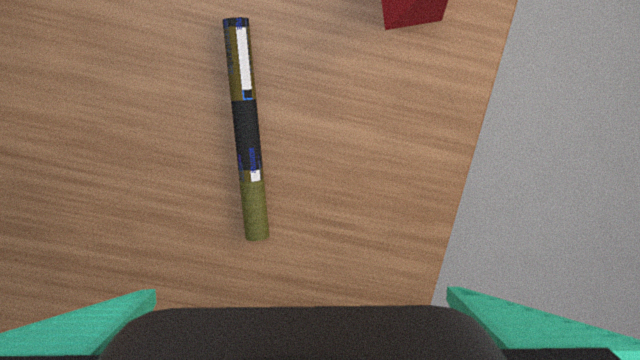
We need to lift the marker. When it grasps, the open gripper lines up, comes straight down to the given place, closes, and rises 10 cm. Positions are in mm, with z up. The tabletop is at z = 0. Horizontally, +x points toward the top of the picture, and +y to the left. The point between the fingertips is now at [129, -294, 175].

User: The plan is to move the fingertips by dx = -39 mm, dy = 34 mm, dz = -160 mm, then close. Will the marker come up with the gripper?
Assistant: No.

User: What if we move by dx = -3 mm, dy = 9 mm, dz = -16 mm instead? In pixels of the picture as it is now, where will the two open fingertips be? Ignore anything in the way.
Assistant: [145, 283] and [407, 281]

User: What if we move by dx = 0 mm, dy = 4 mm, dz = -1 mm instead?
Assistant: [143, 294] and [432, 291]
